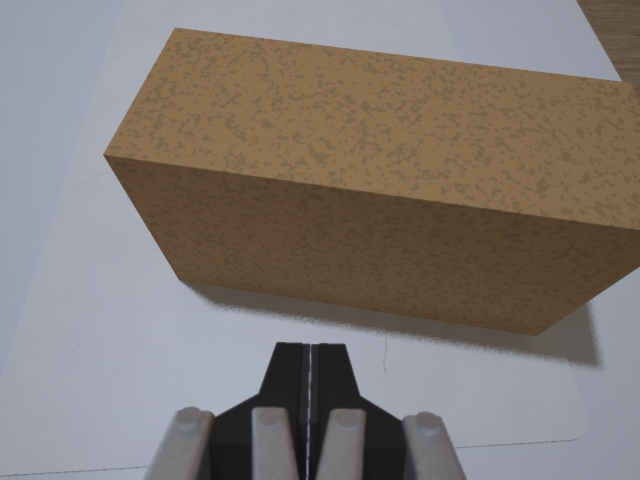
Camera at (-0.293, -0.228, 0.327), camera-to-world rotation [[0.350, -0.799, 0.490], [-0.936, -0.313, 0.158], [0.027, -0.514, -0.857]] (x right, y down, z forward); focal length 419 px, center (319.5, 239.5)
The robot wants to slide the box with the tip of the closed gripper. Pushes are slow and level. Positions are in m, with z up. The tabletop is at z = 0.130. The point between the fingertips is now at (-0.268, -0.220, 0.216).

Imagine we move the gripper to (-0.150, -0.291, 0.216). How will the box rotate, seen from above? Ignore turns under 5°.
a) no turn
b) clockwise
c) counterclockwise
c
